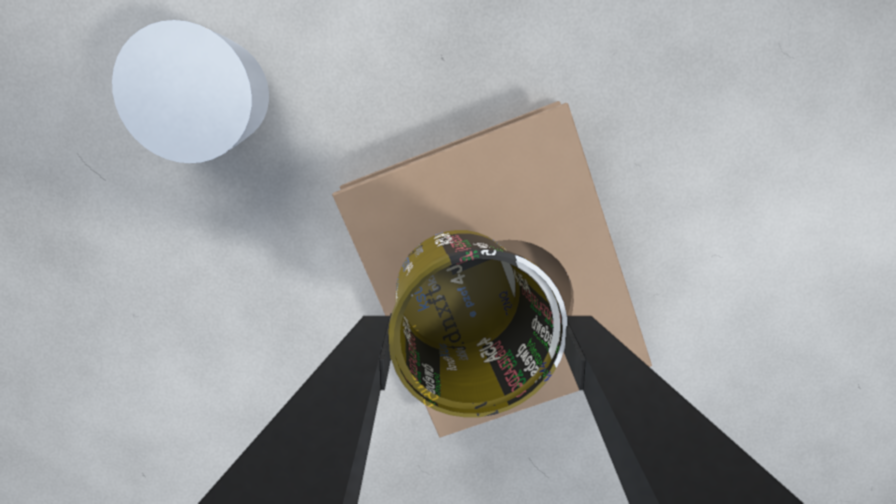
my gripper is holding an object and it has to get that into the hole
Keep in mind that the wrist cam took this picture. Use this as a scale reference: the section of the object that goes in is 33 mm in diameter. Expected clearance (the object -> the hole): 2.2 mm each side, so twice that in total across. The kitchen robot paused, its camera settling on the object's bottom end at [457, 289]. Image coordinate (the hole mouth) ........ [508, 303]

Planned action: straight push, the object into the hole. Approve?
Not yet. Tilt the object's rear end 8° to the left, pivoting on its leading end. Move the object 13.2 mm to the right and 9.8 mm away from the viewer. Then guide it straight in.
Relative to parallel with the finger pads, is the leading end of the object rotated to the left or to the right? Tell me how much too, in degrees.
left, 8°
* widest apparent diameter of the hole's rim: 131 px
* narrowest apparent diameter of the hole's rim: 122 px
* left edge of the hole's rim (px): [443, 313]
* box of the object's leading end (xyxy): [395, 229, 517, 346]
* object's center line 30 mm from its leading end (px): [479, 336]
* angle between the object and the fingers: 8°
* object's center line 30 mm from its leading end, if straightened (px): [459, 335]
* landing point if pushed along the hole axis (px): [457, 278]
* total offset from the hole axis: 16.4 mm
